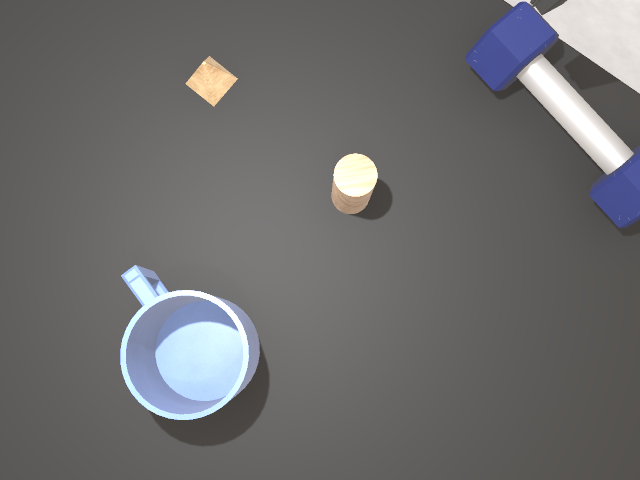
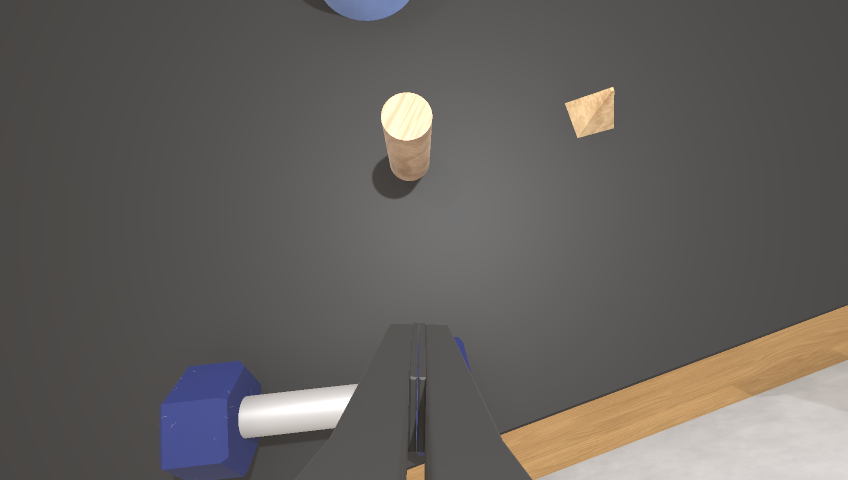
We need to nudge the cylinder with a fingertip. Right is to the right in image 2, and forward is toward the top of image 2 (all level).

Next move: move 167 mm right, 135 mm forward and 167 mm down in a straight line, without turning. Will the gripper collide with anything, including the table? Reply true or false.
false
